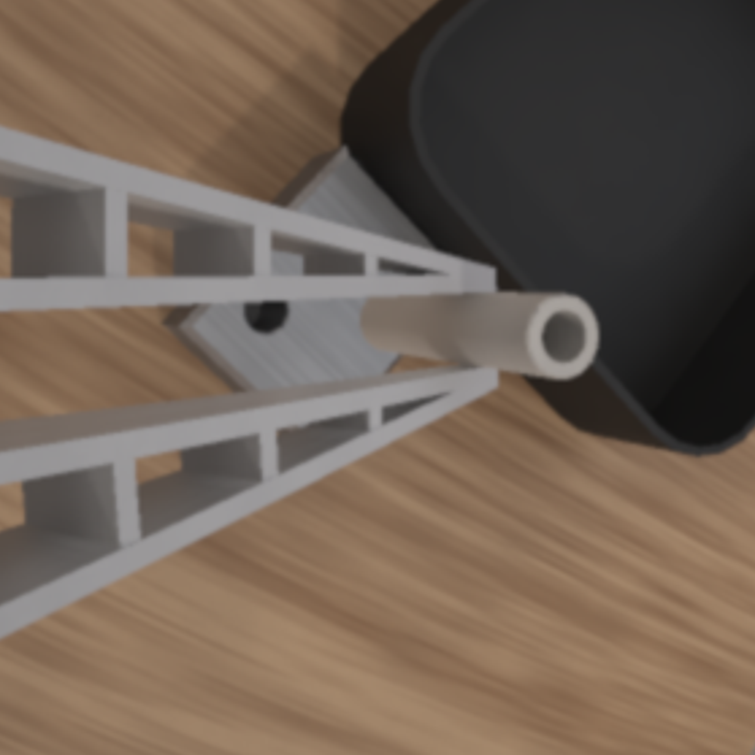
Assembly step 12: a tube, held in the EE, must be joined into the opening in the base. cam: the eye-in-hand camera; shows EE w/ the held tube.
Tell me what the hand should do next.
It's lined up and straight, so slide it straight in.
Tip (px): (388, 320)
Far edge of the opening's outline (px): (288, 312)
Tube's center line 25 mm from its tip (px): (459, 327)
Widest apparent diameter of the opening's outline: 46 px
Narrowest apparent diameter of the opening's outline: 43 px
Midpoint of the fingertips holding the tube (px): (480, 327)
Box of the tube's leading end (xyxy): [360, 289, 416, 351]
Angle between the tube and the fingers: 59°
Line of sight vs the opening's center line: 16°
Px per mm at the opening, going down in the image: 4.5
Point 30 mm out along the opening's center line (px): (308, 313)
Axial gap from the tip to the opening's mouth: 70.7 mm
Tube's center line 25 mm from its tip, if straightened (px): (458, 326)
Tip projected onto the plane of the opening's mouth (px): (266, 309)
